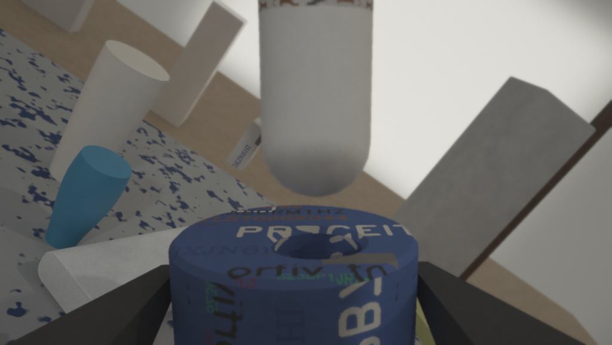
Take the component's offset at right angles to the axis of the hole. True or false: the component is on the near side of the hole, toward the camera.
True
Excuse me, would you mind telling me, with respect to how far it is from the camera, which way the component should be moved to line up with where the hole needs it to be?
Farther from the camera
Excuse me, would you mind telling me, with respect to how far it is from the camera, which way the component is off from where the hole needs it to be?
Too near the camera
